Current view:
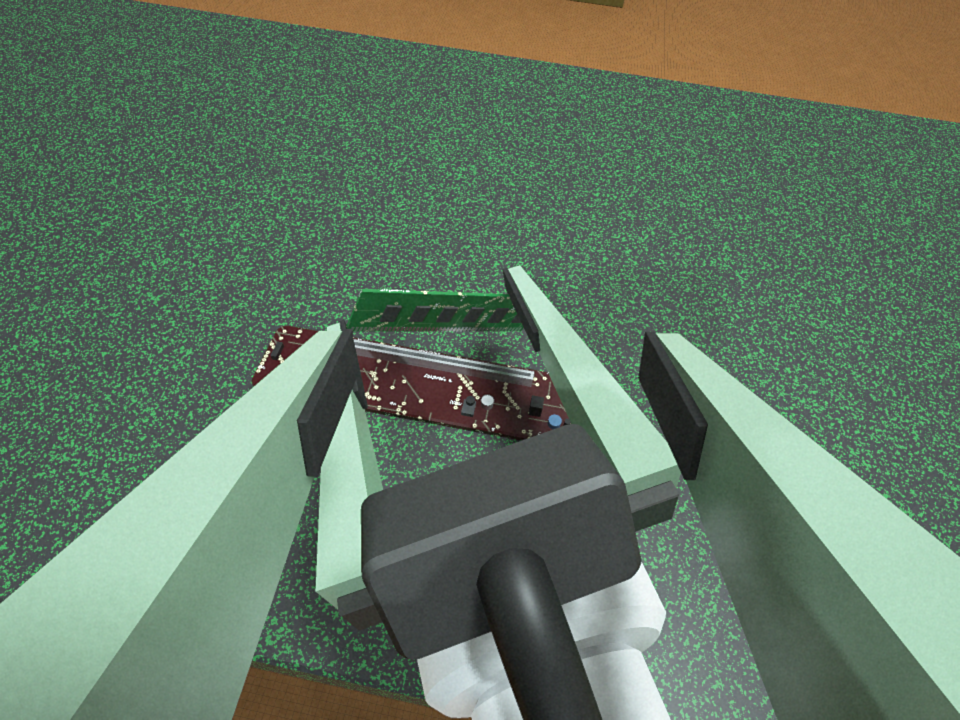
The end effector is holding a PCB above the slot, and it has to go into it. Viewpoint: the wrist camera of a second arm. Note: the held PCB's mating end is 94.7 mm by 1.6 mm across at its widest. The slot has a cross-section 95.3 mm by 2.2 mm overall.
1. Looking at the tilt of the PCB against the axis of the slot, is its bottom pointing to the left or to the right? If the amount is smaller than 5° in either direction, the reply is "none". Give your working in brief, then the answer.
Bottom at (439, 330)
30 mm back along its center line: (462, 295)
If it were straight, that would be at (439, 288)
The difference has a component of 23.3 px to the right
At about 2.2 px/mm, that's 23.3 / 2.2 = 10.6 mm
Its top leans asin(10.6 / 30) = 21° that way, so its bottom points to the left
Answer: Left

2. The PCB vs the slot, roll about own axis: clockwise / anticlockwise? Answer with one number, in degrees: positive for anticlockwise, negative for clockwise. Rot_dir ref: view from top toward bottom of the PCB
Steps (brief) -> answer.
Across its bottom, its midline runs from (350, 330) to (516, 330)
Matched to the slot, that would run from (353, 293) to (519, 364)
So it's rolled about 27° anticlockwise
Answer: 27

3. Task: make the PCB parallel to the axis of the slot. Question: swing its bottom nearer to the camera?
Yes
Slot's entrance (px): (441, 359)
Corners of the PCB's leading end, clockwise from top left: (350, 328), (515, 329), (516, 331), (350, 331)
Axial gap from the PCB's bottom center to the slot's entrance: 22.6 mm
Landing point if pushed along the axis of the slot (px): (439, 357)
